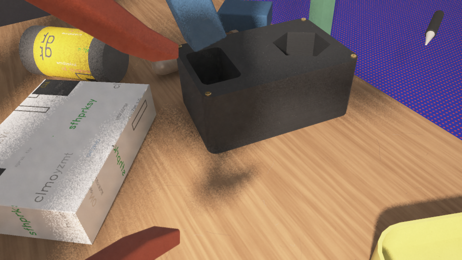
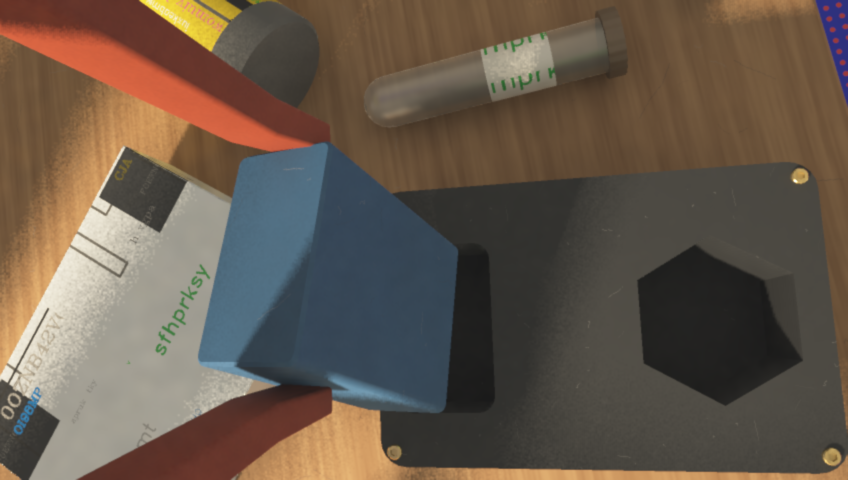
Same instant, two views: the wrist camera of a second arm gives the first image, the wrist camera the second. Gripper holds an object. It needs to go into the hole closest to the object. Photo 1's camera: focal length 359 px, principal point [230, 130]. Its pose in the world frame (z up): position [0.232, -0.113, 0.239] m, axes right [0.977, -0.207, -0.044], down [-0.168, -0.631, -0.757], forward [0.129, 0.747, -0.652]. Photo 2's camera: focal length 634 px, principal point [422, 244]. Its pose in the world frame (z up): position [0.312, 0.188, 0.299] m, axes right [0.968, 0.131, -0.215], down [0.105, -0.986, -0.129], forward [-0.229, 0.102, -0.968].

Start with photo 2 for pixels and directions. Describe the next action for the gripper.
Tilt the object's back end 15 deg right and 14 deg down in the image, pivoting on its leading end. Turn it 2 deg counterclockwise, as seen from its back end. Shift the object 4.9 mm right. Then guide it straight in.
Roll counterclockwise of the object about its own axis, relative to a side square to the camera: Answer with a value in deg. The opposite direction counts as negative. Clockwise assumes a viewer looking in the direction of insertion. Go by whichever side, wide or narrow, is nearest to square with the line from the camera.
+25
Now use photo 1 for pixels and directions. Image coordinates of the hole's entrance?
[212, 64]
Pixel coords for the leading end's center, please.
[204, 38]
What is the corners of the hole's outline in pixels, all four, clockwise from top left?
[184, 54], [219, 46], [243, 76], [203, 86]
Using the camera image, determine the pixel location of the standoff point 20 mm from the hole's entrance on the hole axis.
[210, 45]
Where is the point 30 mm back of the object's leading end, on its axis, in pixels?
[190, 6]
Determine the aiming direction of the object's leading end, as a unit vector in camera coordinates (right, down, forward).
[0.37, 0.78, 0.49]
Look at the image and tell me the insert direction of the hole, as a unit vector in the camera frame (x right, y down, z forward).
[0.04, 0.76, 0.65]
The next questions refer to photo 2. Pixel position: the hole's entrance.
[442, 327]
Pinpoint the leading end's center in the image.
[412, 326]
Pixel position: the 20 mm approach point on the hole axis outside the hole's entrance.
[431, 327]
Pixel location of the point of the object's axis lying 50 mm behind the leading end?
[323, 280]
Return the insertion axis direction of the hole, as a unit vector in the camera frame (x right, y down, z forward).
[0.21, 0.13, 0.97]
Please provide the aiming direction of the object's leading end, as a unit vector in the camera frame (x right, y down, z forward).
[0.46, 0.35, 0.81]
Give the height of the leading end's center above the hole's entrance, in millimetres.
27.6 mm
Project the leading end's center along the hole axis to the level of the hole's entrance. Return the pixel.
[429, 327]
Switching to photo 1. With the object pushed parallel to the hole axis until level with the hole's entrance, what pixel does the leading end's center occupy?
[207, 65]
